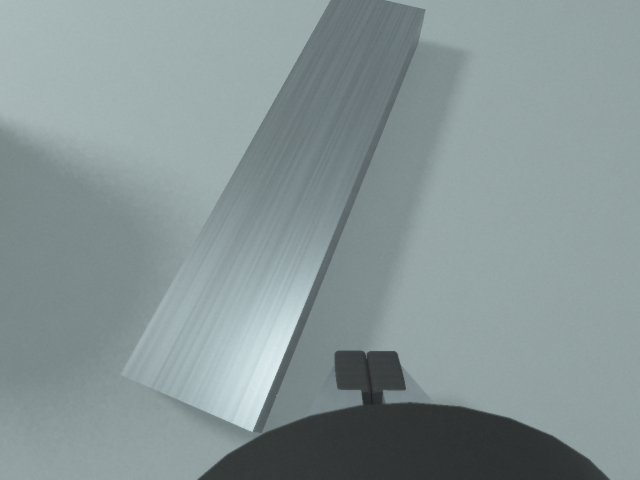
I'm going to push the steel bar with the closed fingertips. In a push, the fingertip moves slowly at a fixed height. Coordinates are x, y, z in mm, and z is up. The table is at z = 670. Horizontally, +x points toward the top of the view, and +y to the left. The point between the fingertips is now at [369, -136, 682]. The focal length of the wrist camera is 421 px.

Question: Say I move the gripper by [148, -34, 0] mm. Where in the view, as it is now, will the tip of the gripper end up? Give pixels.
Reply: [428, 14]

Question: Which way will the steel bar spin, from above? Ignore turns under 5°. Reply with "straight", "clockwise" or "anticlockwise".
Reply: straight

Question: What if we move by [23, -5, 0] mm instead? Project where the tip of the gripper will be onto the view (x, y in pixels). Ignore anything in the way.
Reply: [379, 292]
